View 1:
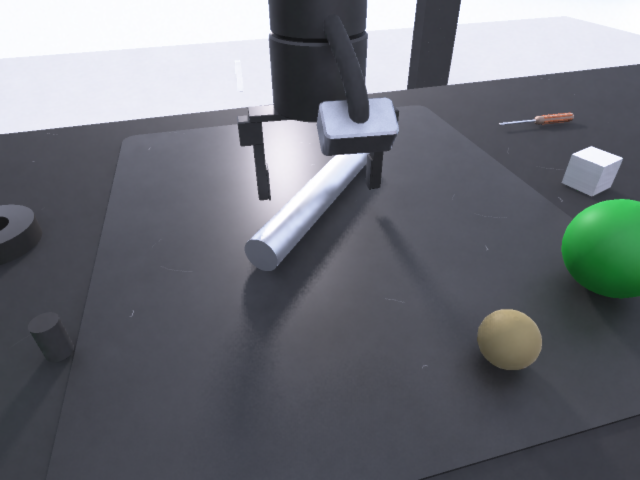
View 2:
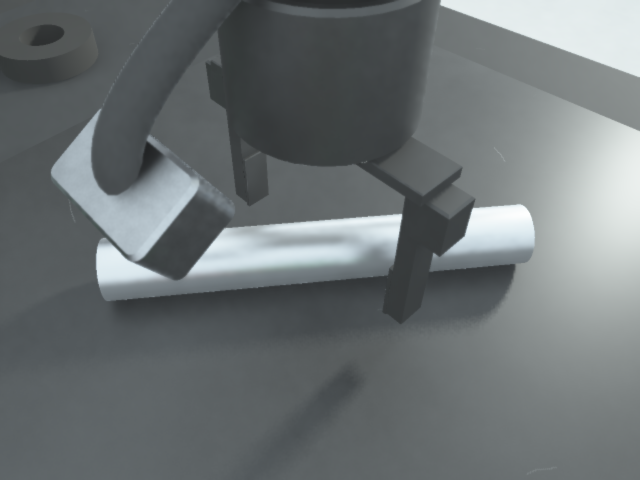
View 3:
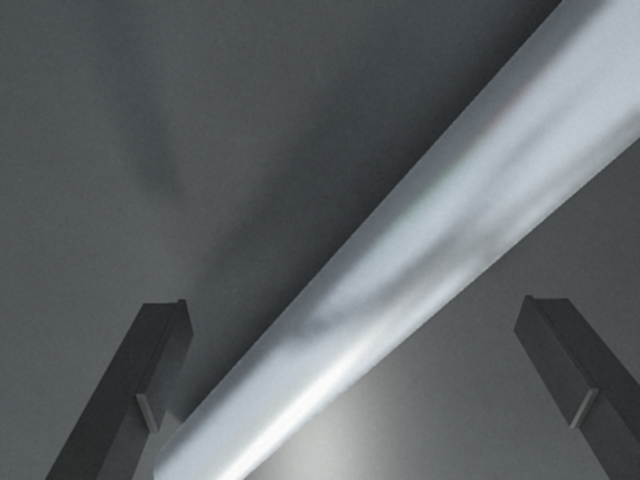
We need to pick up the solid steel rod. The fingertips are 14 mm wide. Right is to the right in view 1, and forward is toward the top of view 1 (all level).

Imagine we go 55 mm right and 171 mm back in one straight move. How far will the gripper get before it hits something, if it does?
About 28 mm
